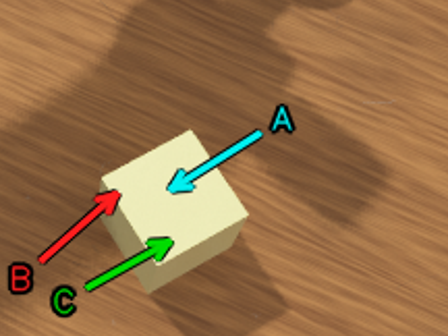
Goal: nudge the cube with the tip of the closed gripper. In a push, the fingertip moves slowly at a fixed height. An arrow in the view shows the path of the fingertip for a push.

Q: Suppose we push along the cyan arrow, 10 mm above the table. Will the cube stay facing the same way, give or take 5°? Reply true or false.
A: false
